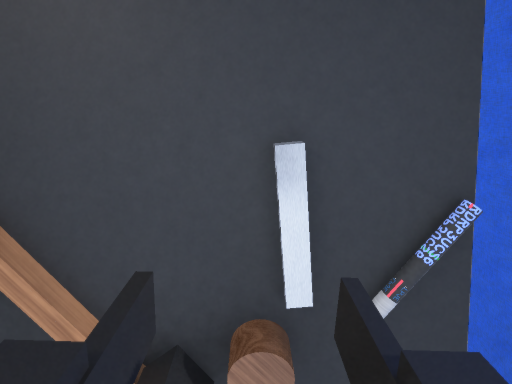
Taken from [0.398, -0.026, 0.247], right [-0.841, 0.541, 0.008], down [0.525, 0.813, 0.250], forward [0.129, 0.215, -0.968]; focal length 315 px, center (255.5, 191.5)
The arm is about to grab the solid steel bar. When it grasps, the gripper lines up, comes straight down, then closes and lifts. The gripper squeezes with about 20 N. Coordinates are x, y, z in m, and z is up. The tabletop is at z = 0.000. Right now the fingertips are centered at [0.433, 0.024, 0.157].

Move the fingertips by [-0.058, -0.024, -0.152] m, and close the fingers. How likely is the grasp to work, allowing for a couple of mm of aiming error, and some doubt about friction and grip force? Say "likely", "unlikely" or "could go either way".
unlikely

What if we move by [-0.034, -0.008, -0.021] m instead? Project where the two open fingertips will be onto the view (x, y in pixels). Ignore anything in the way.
[232, 208] and [391, 214]

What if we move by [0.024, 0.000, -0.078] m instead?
[162, 242] and [265, 245]

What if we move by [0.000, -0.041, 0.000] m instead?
[70, 199] and [270, 206]

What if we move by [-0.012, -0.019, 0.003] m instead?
[144, 241] and [342, 248]
